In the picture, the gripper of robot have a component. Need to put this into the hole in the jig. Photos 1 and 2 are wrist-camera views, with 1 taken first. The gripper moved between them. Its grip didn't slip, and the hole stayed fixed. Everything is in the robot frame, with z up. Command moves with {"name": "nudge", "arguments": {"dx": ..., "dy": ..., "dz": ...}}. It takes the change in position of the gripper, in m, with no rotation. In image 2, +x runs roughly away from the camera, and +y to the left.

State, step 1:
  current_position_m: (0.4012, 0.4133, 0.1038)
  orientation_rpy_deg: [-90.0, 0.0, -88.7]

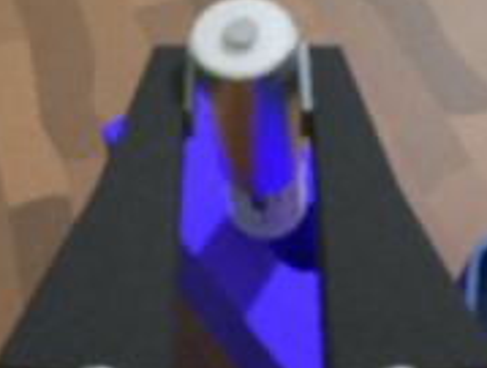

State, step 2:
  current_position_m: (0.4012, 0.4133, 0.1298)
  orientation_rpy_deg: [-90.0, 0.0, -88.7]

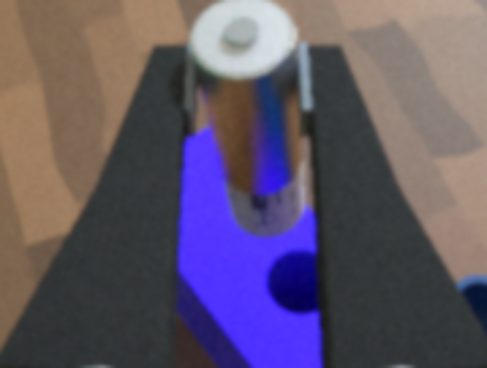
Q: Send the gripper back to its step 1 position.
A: {"name": "nudge", "arguments": {"dx": 0.0000, "dy": 0.0000, "dz": -0.0260}}
